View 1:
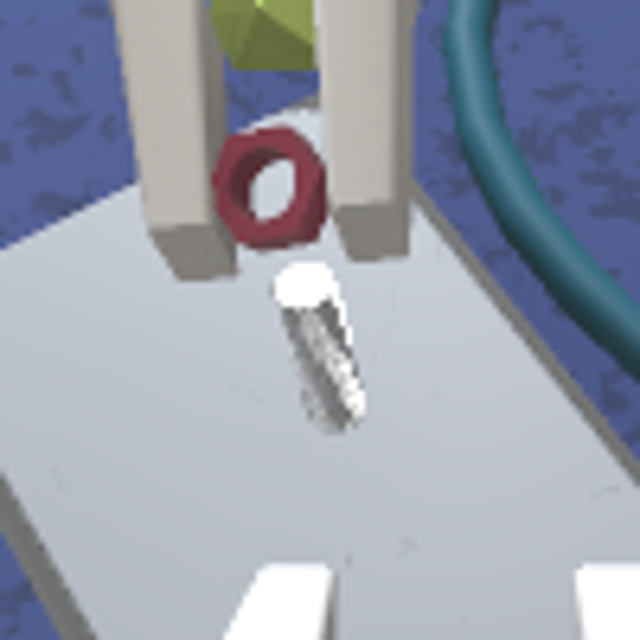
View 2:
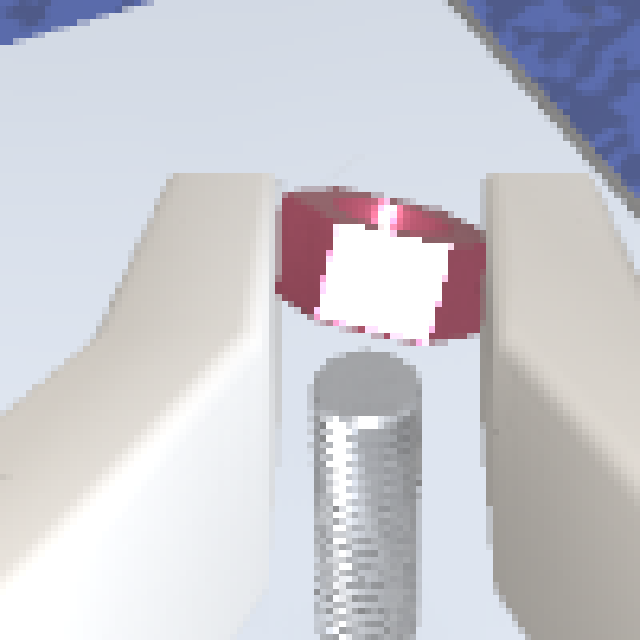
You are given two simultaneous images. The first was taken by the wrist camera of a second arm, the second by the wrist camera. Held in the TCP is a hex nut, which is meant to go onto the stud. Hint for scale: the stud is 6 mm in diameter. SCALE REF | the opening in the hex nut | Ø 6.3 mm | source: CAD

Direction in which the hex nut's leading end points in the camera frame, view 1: [0.31, -0.01, 0.95]
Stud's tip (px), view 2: (366, 385)
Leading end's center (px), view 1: (284, 196)
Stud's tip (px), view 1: (302, 285)
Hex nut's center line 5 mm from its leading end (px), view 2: (392, 218)
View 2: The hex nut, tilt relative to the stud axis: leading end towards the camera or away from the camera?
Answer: Towards
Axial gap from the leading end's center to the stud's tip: 8 mm
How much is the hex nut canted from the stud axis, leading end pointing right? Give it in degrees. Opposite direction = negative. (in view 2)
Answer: -13
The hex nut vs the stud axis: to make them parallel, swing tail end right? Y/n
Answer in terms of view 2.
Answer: No
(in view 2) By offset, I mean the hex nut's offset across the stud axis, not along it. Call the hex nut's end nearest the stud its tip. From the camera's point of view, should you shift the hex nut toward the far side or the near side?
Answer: The far side
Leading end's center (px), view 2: (369, 313)
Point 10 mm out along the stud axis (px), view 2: (366, 240)
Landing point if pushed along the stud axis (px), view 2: (369, 431)
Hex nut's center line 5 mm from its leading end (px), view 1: (262, 183)
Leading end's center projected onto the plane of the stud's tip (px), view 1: (300, 257)
